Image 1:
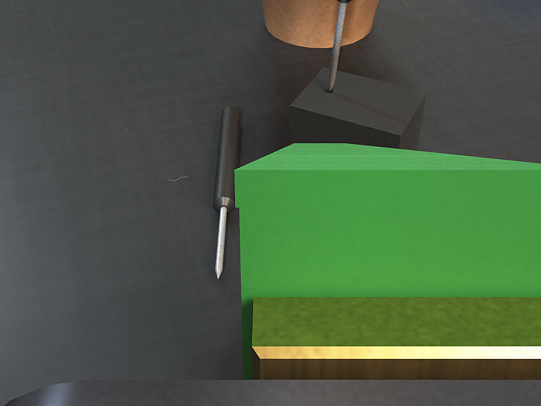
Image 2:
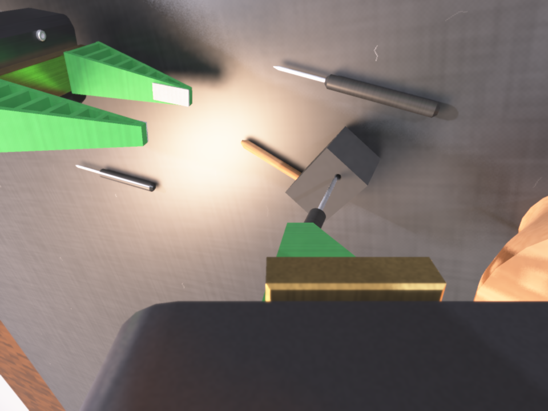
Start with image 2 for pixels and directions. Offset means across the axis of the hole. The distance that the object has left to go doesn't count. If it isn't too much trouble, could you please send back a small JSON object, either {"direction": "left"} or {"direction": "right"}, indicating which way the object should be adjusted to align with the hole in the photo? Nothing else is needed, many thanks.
{"direction": "right"}
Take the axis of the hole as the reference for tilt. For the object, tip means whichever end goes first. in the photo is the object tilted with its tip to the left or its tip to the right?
left
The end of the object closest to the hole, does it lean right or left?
It leans left.
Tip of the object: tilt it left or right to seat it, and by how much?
Right by 2°
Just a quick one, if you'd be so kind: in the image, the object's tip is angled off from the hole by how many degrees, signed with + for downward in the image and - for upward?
-5°
